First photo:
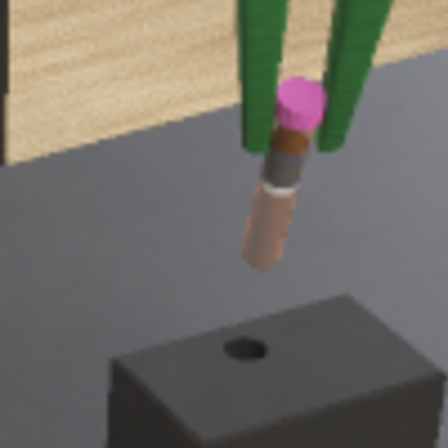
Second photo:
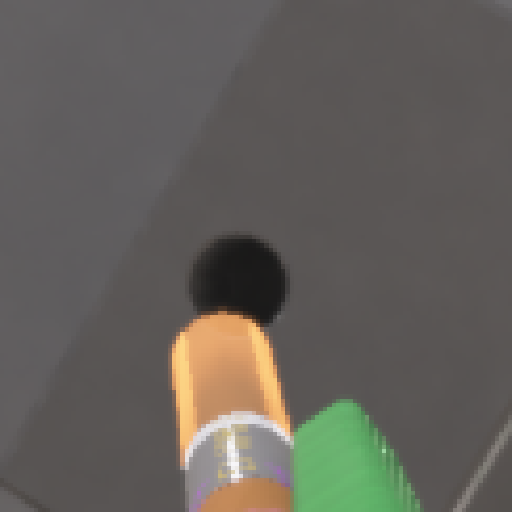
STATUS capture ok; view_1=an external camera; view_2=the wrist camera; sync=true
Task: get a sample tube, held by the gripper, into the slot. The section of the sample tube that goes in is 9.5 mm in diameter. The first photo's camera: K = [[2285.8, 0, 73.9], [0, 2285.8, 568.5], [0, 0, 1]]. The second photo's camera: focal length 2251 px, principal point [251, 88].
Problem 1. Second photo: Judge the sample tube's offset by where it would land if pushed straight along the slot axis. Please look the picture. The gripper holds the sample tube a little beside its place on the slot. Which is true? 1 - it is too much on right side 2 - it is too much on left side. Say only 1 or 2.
1
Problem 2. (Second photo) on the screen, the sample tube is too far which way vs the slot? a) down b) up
a
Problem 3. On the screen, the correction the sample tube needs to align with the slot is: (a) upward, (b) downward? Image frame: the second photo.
(a) upward
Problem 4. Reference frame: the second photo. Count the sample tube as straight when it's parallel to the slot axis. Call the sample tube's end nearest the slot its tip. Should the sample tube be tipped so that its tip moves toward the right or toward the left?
Its tip should move toward the right.
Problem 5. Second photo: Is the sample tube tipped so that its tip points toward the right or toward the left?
Its tip points toward the left.
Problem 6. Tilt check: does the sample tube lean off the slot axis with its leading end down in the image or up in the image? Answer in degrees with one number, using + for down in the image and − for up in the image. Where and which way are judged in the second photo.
-15
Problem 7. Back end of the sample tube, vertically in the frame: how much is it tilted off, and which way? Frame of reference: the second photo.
15°, down
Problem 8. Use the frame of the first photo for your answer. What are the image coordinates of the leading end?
[259, 257]
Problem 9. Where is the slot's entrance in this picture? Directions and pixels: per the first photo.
[245, 348]
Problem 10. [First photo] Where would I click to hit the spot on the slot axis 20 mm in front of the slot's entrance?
[251, 282]
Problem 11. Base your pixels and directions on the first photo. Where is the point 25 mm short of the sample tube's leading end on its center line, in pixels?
[276, 189]
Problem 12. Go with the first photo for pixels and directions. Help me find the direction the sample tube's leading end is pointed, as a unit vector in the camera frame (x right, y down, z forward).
[-0.10, 0.54, 0.84]
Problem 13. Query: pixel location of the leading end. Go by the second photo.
[221, 357]
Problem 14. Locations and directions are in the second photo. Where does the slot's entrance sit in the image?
[237, 286]
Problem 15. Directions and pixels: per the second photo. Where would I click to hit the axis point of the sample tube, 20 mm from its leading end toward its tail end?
[234, 432]
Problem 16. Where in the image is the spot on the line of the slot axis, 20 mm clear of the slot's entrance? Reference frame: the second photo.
[203, 294]
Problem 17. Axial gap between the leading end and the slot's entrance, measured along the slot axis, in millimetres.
31.3 mm
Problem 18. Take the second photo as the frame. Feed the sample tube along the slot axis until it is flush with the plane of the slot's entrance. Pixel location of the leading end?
[272, 337]
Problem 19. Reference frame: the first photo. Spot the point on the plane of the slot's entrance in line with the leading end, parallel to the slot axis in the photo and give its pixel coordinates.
[249, 362]
